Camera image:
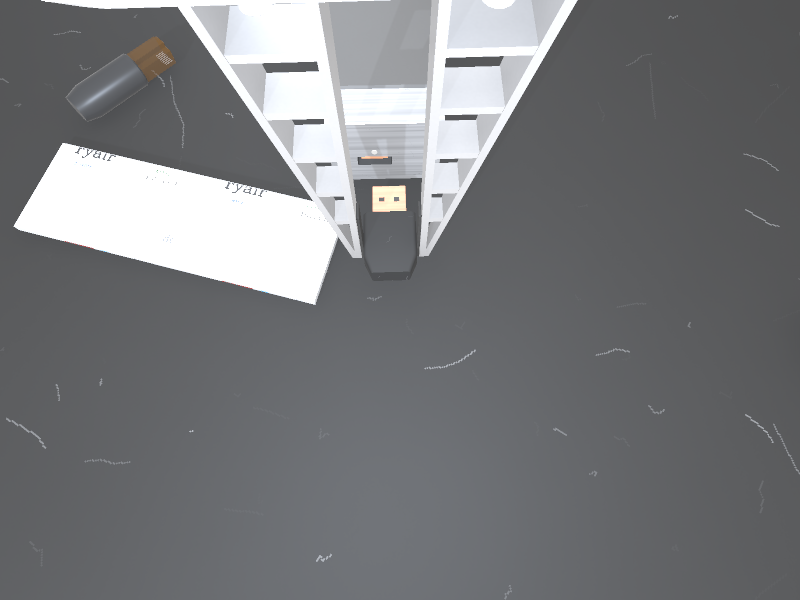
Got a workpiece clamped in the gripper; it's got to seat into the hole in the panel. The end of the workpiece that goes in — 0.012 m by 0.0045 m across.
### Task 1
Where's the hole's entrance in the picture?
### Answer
(374, 160)
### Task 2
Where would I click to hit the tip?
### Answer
(388, 189)
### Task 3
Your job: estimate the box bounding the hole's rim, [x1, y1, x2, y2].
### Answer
[357, 156, 392, 165]
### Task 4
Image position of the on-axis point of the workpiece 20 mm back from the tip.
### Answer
(390, 237)
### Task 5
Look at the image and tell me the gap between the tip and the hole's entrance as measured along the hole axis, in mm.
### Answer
7.7
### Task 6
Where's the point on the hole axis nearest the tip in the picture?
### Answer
(375, 178)
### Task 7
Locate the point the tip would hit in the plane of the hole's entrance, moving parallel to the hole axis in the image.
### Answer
(388, 171)
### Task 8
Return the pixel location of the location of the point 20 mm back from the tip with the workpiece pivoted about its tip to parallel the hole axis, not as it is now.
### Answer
(390, 237)
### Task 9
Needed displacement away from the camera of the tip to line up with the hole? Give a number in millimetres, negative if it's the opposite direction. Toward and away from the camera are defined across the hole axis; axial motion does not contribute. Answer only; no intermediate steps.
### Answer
-6.6
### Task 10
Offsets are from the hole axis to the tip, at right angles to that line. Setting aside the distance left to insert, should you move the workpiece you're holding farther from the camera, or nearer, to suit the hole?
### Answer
Nearer
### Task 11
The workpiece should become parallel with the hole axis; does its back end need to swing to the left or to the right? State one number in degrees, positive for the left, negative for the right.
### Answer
0
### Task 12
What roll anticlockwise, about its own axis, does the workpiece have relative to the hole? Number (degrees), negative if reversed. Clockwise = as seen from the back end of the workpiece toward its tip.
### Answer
1
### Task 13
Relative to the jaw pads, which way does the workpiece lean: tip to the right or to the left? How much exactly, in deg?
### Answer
0°
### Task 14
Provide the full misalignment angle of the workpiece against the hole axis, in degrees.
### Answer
0
